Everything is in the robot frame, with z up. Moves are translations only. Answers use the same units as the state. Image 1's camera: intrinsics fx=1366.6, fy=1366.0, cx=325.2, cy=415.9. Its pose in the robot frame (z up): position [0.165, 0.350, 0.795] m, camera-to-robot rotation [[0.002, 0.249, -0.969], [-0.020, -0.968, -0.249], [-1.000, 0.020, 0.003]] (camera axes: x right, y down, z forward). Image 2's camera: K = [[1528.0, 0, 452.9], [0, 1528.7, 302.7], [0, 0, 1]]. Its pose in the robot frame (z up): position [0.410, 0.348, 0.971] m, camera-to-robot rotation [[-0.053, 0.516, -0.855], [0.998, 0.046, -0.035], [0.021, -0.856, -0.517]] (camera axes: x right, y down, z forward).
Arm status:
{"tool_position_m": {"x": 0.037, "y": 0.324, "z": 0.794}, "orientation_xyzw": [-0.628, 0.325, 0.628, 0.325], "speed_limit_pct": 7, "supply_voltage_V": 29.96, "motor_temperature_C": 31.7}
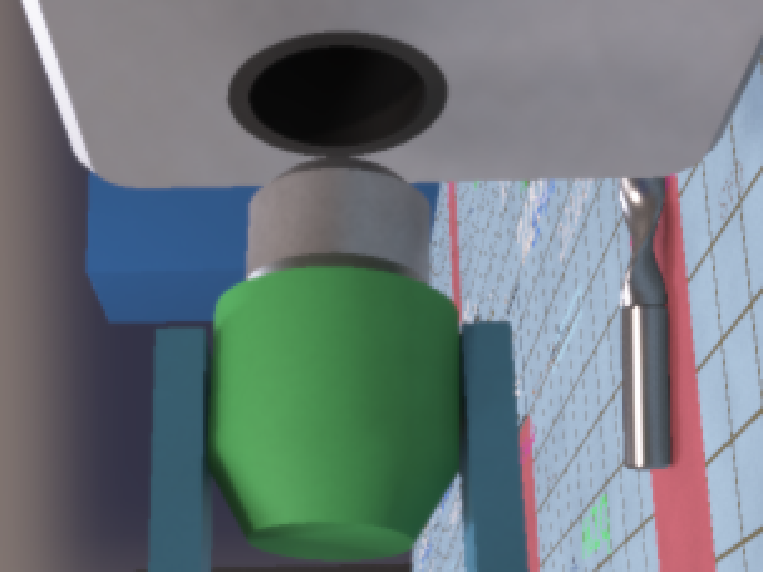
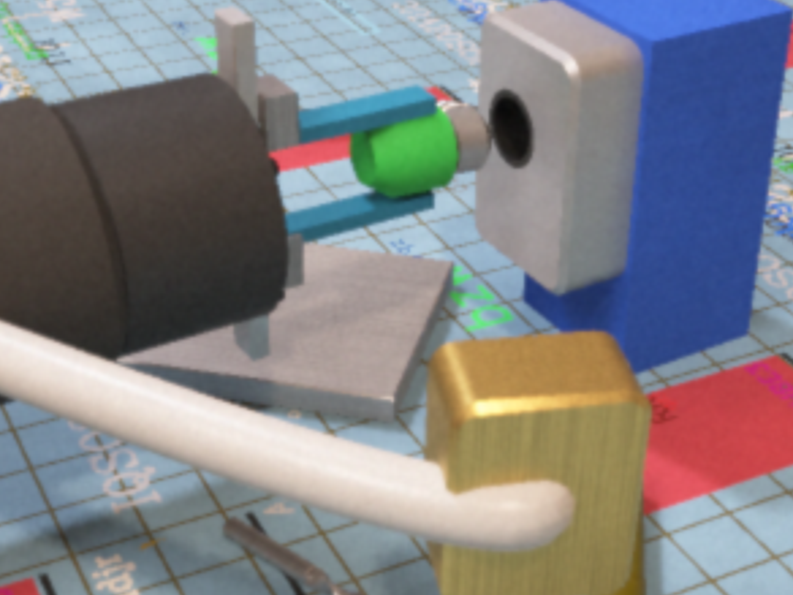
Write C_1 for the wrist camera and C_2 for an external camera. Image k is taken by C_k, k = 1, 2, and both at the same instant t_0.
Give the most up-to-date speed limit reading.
7%
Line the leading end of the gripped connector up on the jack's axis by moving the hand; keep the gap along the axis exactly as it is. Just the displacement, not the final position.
{"x": 0.000, "y": 0.000, "z": 0.000}
